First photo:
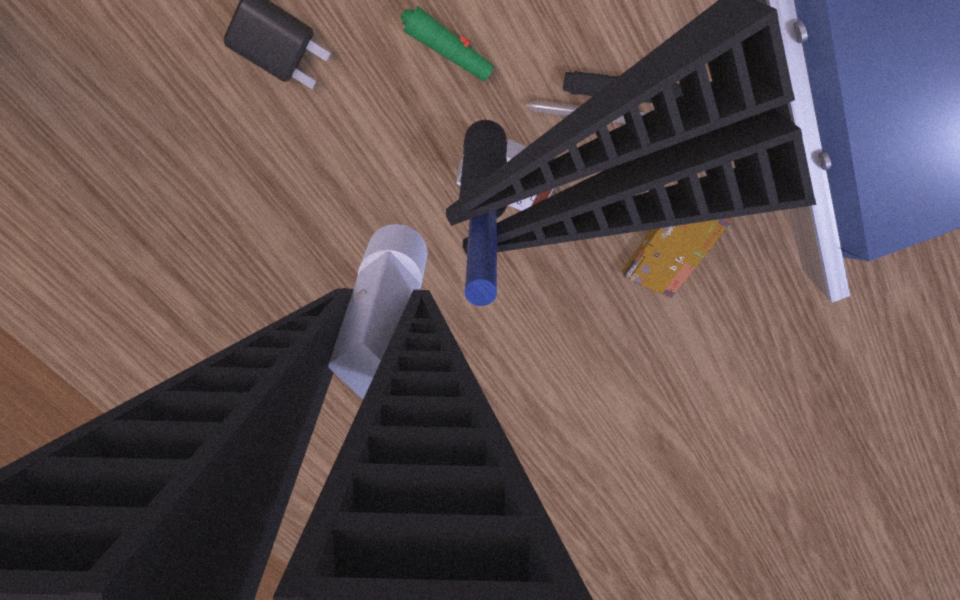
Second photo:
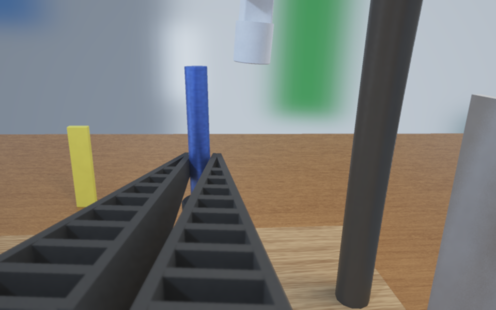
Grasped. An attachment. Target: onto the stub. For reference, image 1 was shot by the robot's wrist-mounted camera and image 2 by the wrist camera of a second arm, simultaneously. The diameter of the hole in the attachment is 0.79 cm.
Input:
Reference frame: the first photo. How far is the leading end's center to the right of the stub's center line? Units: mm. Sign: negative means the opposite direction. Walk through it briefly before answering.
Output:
Leading end at (398, 251), stub at (480, 292)
Gap along the axis ≈ 0.7 mm
Pushed straight on, it lands at (398, 249)
Its miss has a component of 87.1 px left
Scale that way ≈ 4.35 px/mm
Offset = 87.1 / 4.35 = 20.0 mm
So: -20.0
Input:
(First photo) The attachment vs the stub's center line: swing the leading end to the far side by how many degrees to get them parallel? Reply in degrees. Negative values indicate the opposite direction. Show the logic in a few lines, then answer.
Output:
Leading end at (398, 251)
30 mm back along its center line: (377, 319)
If it were straight, that would be at (379, 331)
The difference has a component of 11.3 px to the near side
At about 4.24 px/mm, that's 11.3 / 4.24 = 2.7 mm
Its rear end leans asin(2.7 / 30) = 5° that way, so its leading end points to the far side
So: -5
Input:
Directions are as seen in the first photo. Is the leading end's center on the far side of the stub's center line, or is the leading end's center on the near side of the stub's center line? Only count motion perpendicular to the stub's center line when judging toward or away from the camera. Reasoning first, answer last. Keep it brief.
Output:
The first photo: leading end at (398, 251), stub at (480, 292)
The second photo: leading end at (251, 62), stub at (195, 66)
Let g be the gap along the axis, d the offset away from the first photo's camera, and s the offset to the right in the first photo
s ≈ -20.0 mm
In the first photo it looks -8.8 mm out along the axis: 0.56 g + 0.82 d + 0.09 s = -8.8
In the second photo it looks 1.2 mm out along the axis: 1.0 g + 0.04 d - 0.04 s = 1.2
Solving: g = 0.8 mm, d = -9.1 mm
So: Near side
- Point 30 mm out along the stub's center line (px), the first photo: (478, 377)
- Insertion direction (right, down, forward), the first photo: [0.02, -0.57, 0.82]
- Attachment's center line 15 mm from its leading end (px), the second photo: (255, 18)
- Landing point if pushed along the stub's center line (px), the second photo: (251, 64)
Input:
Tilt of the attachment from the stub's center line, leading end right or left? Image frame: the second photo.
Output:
Left
